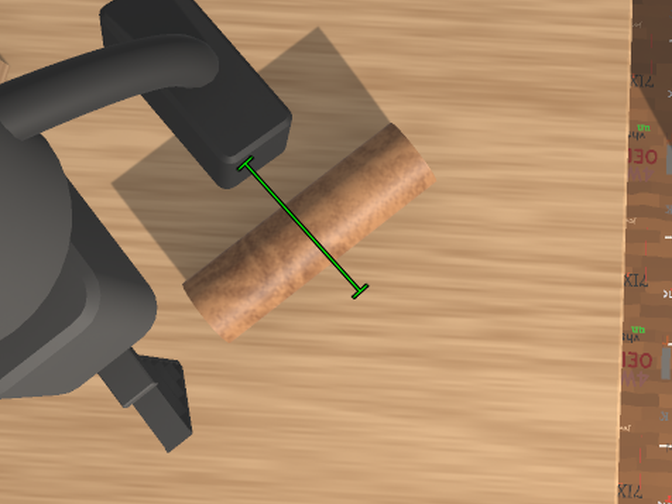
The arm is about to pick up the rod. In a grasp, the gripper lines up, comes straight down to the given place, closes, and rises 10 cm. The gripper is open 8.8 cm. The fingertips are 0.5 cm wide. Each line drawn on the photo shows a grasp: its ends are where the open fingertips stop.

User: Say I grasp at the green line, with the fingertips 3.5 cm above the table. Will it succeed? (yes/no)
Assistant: no
